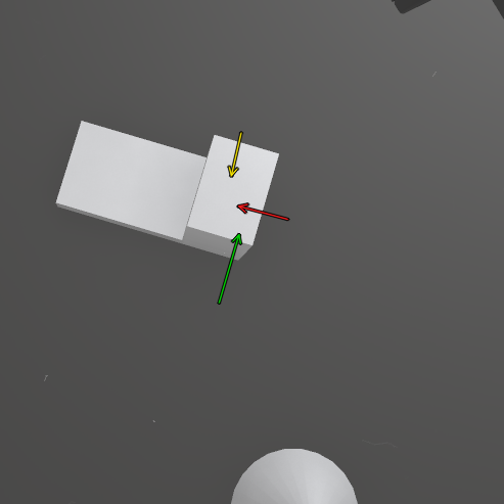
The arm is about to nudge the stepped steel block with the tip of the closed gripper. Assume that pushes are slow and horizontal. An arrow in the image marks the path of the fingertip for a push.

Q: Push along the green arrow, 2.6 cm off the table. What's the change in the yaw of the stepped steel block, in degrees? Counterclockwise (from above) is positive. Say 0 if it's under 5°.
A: 19
